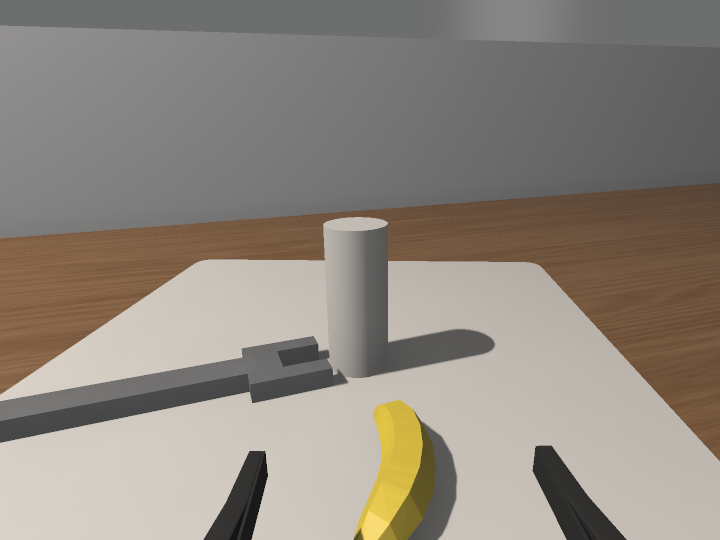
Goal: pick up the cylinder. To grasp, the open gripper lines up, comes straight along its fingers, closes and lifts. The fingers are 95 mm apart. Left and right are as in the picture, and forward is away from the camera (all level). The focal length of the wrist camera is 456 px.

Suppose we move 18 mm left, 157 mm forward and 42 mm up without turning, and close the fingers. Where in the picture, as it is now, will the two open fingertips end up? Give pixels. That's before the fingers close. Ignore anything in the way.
[279, 241] and [424, 237]

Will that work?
Yes

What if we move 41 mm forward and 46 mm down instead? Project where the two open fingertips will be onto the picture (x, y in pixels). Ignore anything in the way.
[291, 481] and [492, 477]

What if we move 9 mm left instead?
[242, 463] and [509, 458]
